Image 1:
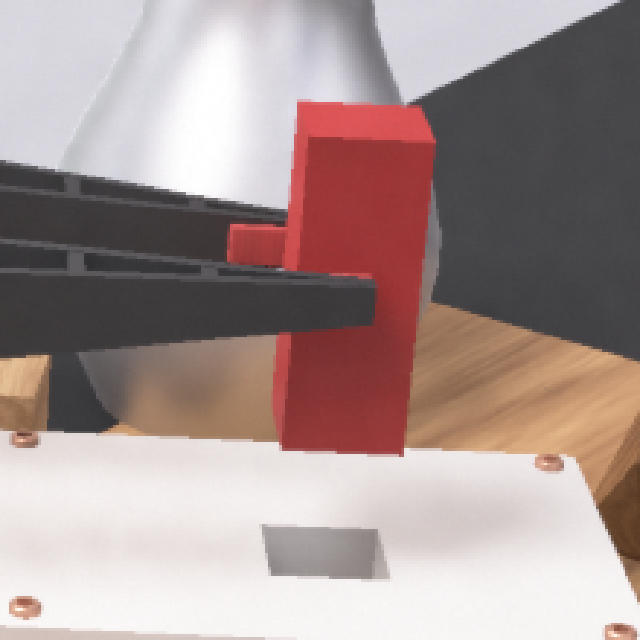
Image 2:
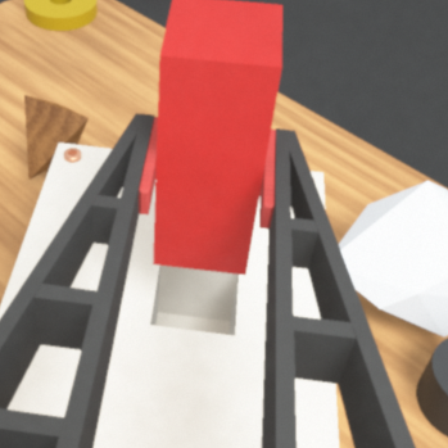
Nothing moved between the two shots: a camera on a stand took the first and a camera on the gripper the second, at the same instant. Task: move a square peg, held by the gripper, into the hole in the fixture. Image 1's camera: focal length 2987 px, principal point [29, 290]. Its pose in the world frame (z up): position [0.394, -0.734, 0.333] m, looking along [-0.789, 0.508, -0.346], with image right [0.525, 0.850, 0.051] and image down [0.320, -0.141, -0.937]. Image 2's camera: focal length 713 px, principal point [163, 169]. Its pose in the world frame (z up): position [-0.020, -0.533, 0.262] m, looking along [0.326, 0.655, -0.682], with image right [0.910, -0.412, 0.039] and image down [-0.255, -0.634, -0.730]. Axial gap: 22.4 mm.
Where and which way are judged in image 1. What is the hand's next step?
It's lined up and straight, so guide it straight in.
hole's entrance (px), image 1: [324, 552]
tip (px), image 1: [336, 429]
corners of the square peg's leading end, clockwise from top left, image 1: [271, 404], [389, 410], [403, 456], [281, 450]
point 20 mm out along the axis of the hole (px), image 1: [335, 443]
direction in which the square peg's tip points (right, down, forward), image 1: [-0.05, 0.94, 0.34]
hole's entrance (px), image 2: [196, 295]
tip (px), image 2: [203, 235]
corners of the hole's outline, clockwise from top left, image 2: [160, 259], [239, 269], [235, 335], [149, 324]
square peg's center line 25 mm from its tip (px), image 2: [211, 152]
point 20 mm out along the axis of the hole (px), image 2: [202, 242]
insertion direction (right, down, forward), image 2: [-0.04, 0.73, 0.68]
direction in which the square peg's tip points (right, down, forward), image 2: [-0.03, 0.73, 0.68]
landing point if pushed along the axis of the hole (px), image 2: [196, 295]
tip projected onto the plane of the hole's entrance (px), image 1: [324, 551]
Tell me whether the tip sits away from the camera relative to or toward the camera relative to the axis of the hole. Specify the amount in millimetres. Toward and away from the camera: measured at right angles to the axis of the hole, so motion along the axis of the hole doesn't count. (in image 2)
0 mm
